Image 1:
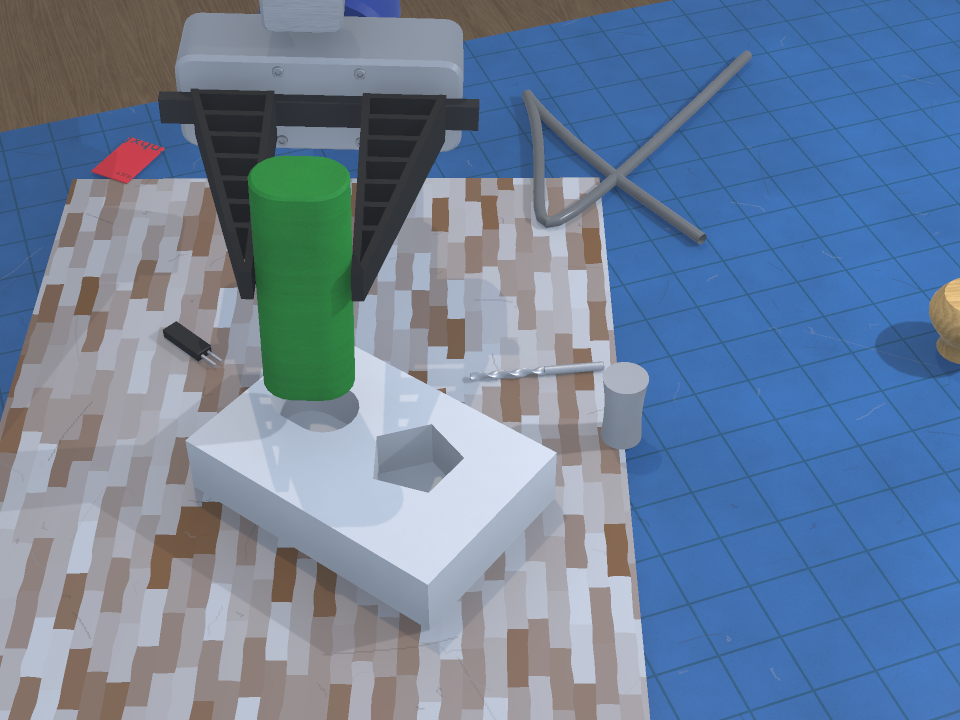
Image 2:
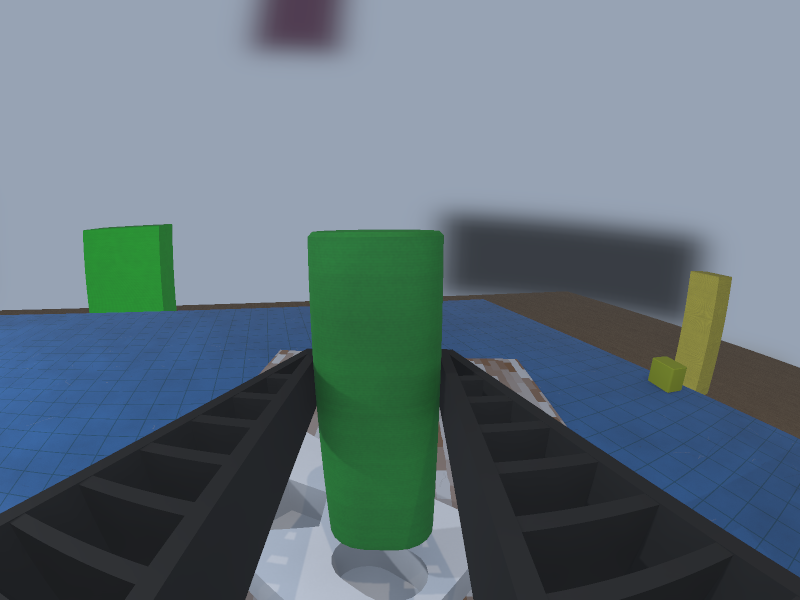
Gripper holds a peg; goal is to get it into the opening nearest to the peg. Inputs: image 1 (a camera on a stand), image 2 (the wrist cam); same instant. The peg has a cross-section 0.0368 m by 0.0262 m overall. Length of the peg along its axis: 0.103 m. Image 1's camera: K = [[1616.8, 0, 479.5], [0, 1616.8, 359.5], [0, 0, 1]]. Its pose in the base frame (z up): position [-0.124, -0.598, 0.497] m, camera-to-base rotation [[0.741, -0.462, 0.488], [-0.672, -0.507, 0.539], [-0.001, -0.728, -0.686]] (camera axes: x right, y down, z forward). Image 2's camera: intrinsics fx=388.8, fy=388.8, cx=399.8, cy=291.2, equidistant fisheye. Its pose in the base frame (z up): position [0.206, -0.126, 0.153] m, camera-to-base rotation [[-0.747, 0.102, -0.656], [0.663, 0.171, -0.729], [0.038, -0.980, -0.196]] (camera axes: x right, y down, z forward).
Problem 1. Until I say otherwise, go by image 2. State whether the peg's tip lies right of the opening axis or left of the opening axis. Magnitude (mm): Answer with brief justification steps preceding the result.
Tip at [381, 526], opening at [379, 566]
Gap along the axis ≈ 18.0 mm
Pushed straight in, it lands at [381, 556]
Its miss has a component of 2.1 px right
Scale that way ≈ 2.62 px/mm
Offset = 2.1 / 2.62 = 0.8 mm
=> 0.8 mm right
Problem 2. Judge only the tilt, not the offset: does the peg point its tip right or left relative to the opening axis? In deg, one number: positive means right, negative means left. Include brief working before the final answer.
Tip at [381, 526]
50 mm back along its center line: [378, 409]
If it were straight, that would be at [384, 410]
The difference has a component of 6.2 px left
At about 3.33 px/mm, that's 6.2 / 3.33 = 1.9 mm
Its top leans asin(1.9 / 50) = 2° that way, so its tip points right
=> 2
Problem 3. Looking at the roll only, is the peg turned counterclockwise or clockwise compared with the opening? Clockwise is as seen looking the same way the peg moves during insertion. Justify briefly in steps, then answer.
Across its tip, its midline runs from [335, 524] to [428, 526]
Matched to the opening, that would run from [347, 507] to [420, 546]
So it's rolled about 37° counterclockwise
=> counterclockwise
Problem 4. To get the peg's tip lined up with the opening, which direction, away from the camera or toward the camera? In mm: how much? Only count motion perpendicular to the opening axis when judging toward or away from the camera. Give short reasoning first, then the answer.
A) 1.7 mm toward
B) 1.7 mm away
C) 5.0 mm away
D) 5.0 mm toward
Image 2: tip at [381, 526], opening at [379, 566]
Image 1: tip at [309, 379], opening at [315, 402]
Let g be the gap along the axis, d the offset away from image 2's camera, and s the offset to the right in image 2
s ≈ 0.8 mm
In image 2 it looks 15.1 mm out along the axis: 0.62 g + 0.79 d = 15.1
In image 1 it looks 9.3 mm out along the axis: 0.71 g - 0.7 d + 0.07 s = 9.3
Solving: g = 18.0 mm, d = 5.0 mm
=> D
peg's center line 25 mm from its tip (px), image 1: [307, 334]
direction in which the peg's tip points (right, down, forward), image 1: [-0.04, 0.72, 0.70]
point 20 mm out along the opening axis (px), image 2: [379, 532]
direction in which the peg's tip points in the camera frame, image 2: [0.00, 0.98, 0.18]
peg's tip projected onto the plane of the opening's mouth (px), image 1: [312, 411]
